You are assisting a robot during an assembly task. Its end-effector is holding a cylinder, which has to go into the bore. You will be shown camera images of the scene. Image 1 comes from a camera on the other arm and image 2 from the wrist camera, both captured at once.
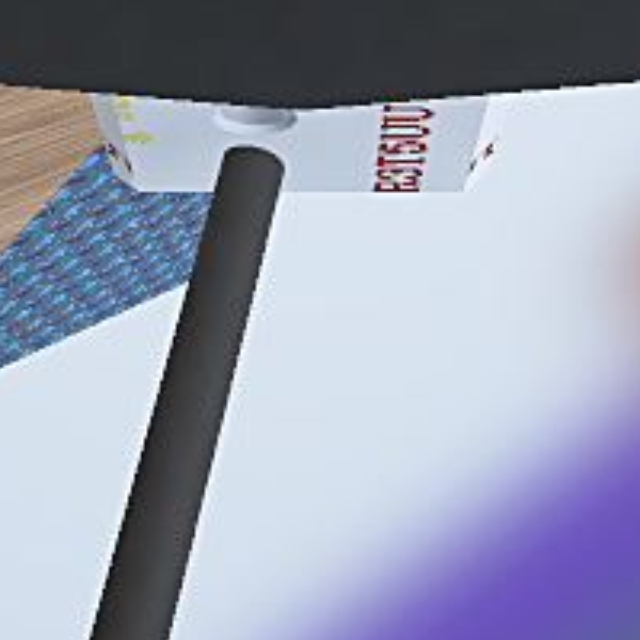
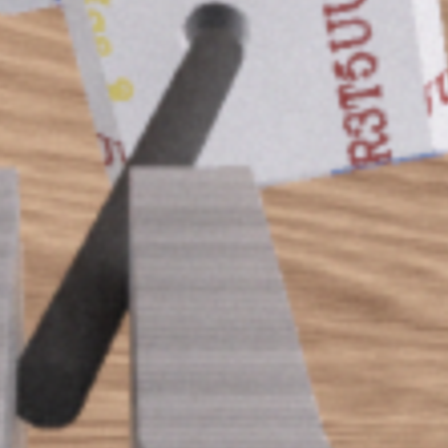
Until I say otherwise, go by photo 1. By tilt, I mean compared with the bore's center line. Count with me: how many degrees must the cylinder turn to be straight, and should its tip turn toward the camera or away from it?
11.9 degrees, toward the camera.

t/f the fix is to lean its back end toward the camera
false

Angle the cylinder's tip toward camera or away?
toward

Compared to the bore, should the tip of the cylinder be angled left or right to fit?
Left.

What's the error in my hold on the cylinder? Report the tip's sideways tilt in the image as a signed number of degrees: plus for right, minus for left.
12.0°
